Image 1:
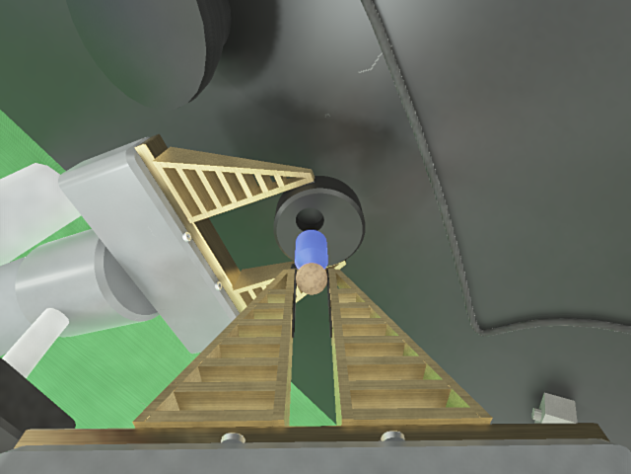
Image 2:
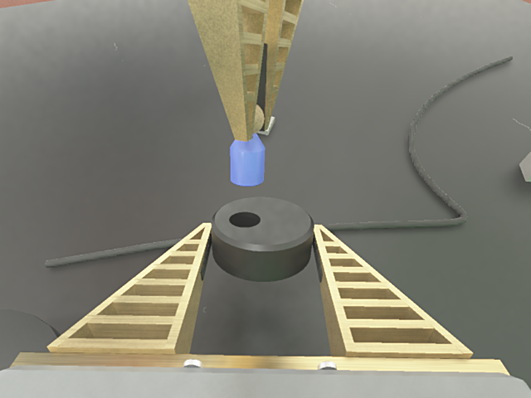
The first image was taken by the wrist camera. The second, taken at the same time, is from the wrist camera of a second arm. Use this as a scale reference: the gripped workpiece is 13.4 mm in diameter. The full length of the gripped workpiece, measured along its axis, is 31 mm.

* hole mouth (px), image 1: x=309, y=220
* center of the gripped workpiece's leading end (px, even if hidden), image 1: x=311, y=242
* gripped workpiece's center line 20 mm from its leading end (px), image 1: x=311, y=270
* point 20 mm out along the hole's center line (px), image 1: x=310, y=243
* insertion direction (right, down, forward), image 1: [-0.01, -0.54, 0.84]
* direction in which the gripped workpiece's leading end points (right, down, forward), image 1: [-0.01, -0.54, 0.84]
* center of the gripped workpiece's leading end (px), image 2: x=247, y=180
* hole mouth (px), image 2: x=244, y=219
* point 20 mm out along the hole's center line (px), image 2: x=245, y=176
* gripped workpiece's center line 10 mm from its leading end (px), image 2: x=247, y=156
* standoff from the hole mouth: 18 mm
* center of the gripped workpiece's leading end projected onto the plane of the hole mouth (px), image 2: x=246, y=219
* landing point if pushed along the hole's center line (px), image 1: x=311, y=221
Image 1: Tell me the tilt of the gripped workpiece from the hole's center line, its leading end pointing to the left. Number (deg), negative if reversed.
0
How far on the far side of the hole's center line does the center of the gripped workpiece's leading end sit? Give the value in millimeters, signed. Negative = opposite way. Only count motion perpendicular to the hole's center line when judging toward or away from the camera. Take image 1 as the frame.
1
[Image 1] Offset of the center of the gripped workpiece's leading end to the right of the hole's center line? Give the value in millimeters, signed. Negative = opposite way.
1
